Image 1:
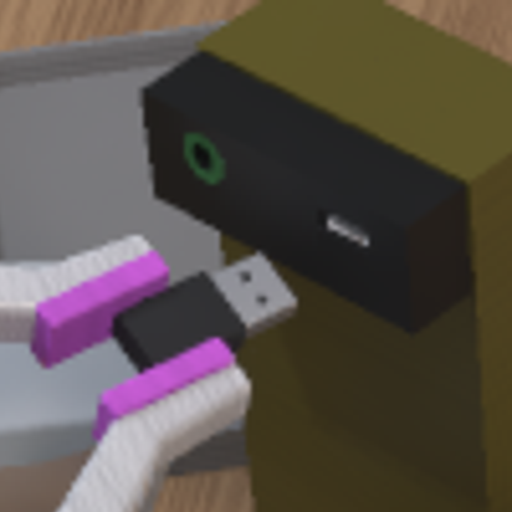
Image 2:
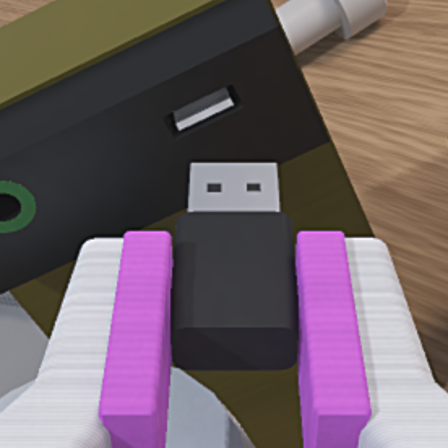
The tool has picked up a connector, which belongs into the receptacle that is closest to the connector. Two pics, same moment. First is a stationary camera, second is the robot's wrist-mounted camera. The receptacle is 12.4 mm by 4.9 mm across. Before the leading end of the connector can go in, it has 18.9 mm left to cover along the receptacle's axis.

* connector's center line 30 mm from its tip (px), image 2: (234, 339)
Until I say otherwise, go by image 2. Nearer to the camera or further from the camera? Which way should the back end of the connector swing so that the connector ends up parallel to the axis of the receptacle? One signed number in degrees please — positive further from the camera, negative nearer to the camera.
-1
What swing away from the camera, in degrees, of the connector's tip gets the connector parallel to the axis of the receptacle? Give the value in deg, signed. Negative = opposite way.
1
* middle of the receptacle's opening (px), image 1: (342, 230)
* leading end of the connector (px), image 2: (233, 174)
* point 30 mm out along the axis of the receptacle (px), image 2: (238, 229)
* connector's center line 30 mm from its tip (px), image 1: (140, 349)
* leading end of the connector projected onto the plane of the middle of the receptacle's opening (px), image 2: (212, 107)
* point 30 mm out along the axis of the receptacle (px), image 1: (228, 310)
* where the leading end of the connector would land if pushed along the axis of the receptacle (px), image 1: (348, 233)
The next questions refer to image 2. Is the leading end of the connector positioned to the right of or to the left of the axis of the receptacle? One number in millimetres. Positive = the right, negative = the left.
1.6
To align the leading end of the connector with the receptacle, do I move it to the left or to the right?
left
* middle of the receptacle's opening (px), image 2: (203, 112)
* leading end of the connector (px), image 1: (277, 283)
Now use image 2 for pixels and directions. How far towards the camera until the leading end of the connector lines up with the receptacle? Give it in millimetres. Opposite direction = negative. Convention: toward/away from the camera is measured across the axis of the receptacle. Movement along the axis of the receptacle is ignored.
-0.5
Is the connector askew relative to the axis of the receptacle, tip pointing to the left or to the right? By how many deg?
right, 11°
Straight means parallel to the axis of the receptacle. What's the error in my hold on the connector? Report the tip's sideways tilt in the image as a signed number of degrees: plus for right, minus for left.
11°
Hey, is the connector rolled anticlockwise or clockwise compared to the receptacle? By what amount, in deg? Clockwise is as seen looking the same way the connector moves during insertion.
clockwise, 23°
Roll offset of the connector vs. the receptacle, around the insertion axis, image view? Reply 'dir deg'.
cw 23
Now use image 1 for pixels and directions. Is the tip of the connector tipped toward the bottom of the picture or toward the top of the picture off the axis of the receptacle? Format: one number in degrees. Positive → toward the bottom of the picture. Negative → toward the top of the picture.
8
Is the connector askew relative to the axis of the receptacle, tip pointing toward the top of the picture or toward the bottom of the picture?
down
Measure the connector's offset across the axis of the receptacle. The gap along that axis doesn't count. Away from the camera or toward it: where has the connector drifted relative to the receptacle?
Toward it
